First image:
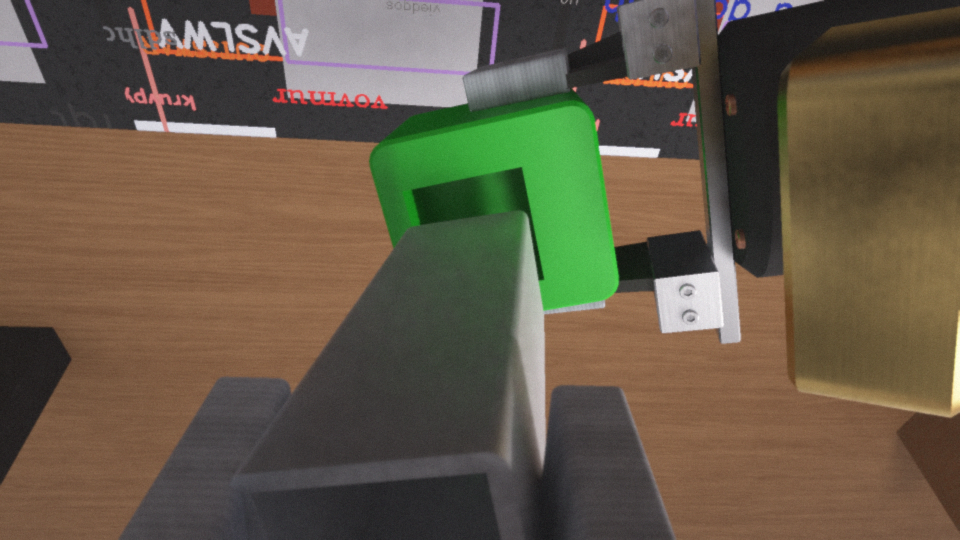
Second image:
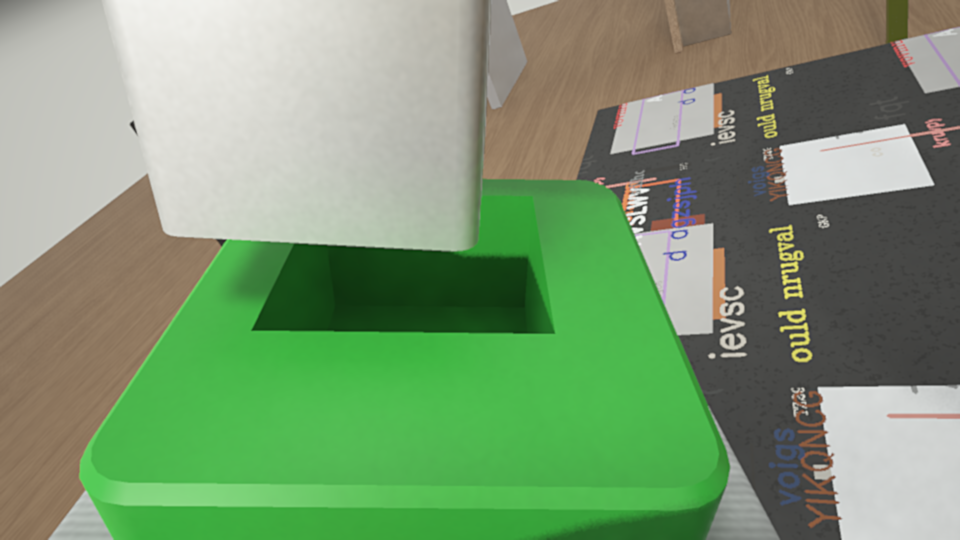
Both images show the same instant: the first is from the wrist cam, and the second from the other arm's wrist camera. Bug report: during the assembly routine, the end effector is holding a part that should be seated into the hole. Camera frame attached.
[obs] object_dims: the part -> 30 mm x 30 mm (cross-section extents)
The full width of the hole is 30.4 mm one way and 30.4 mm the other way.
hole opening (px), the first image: (474, 236)
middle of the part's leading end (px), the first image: (475, 276)
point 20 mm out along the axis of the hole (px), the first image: (468, 265)
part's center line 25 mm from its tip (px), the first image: (463, 321)
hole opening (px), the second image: (416, 251)
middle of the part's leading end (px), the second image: (350, 178)
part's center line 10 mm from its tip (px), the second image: (343, 90)
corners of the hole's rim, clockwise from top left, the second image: (318, 193), (532, 196), (555, 334), (250, 330)
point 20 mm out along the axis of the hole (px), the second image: (408, 86)
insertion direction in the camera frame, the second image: [-0.01, 0.83, 0.55]
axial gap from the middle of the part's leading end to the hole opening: 9 mm
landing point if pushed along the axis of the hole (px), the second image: (358, 247)
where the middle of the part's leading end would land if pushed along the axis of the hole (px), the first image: (477, 262)

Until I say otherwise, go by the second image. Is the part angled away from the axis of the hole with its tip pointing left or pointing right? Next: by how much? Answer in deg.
1.8° left

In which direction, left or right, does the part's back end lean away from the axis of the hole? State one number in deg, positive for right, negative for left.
1.8

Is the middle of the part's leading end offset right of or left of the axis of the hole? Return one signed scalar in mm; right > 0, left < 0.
-7

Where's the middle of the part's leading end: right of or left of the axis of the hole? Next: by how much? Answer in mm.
7 mm left

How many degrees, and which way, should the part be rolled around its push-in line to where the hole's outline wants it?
1.9° counterclockwise.

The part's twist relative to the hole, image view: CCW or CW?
CW

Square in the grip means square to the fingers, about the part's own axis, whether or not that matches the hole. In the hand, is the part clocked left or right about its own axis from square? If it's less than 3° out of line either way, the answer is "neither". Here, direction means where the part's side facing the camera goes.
right

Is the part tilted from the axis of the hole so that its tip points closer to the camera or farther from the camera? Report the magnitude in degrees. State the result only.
1.5° closer

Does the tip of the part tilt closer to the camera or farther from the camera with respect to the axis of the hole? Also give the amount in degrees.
1.5° closer

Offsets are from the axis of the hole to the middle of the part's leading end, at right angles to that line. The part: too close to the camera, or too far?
Too far

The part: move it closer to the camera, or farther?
Closer
